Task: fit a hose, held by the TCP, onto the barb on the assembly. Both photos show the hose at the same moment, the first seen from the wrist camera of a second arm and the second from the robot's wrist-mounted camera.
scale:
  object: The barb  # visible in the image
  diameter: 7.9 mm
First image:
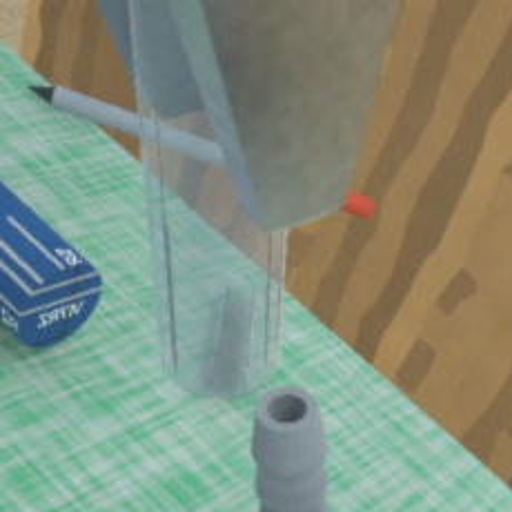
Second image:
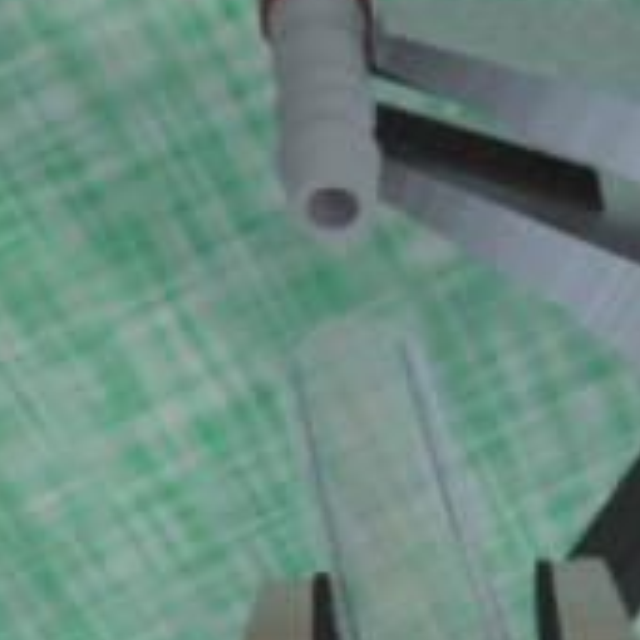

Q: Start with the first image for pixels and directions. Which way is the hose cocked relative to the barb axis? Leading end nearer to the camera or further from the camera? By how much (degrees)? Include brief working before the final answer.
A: Leading end at (220, 354)
20 mm back along its center line: (217, 171)
If it were straight, that would be at (195, 156)
The difference has a component of 14.3 px nearer to the camera
At about 7.8 px/mm, that's 14.3 / 7.8 = 1.8 mm
Its back end leans asin(1.8 / 20) = 5° that way, so its leading end points further from the camera
So: Further, 5°

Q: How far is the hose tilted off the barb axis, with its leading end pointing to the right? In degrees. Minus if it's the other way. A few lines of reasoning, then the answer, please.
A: Leading end at (220, 354)
20 mm back along its center line: (217, 171)
If it were straight, that would be at (195, 156)
The difference has a component of 20.4 px to the right
At about 13.7 px/mm, that's 20.4 / 13.7 = 1.5 mm
Its back end leans asin(1.5 / 20) = 4° that way, so its leading end points to the left
So: -4

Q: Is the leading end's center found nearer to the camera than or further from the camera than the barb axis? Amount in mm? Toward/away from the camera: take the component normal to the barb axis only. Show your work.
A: The first image: leading end at (220, 354), barb at (287, 408)
The second image: leading end at (350, 367), barb at (333, 208)
Let g be the gap along the axis, d the offset away from the first image's camera, and s the offset to the right in the first image
s ≈ -5.8 mm
In the first image it looks 5.1 mm out along the axis: 0.69 g + 0.72 d + 0.03 s = 5.1
In the second image it looks 11.4 mm out along the axis: 0.64 g - 0.29 d - 0.71 s = 11.4
Solving: g = 10.2 mm, d = -2.5 mm
So: Nearer, 2.5 mm

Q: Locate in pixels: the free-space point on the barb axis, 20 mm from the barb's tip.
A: (277, 242)

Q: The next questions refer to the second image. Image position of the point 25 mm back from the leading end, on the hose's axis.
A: (418, 627)

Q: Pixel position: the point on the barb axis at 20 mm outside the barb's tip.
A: (350, 402)

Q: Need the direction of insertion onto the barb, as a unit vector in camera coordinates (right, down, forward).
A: [-0.13, -0.76, 0.64]

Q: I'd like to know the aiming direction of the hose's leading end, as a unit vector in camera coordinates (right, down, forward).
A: [-0.24, -0.72, 0.65]

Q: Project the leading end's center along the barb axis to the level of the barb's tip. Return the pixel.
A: (342, 272)

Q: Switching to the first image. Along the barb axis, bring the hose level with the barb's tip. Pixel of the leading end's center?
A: (229, 433)
